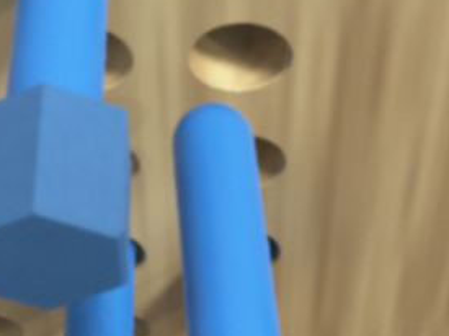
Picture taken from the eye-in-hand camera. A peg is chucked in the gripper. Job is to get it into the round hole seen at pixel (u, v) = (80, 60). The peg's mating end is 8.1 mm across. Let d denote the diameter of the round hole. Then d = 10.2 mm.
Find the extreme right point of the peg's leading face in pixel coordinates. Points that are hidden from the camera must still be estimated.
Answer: (227, 110)
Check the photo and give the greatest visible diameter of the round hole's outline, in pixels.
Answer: 100 px
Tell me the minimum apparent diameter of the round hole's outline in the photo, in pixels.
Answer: 64 px
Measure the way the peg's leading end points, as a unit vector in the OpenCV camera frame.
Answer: [-0.09, -0.71, 0.70]
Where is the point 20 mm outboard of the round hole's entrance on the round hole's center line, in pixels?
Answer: (71, 225)
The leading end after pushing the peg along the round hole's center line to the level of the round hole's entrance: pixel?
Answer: (208, 62)
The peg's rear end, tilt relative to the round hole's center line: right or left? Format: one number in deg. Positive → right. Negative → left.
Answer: 4
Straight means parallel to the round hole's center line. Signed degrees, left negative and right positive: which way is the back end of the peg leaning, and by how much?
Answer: +4°
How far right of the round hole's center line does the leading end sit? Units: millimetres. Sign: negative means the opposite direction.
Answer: 13.1
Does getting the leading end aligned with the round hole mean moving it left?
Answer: Yes
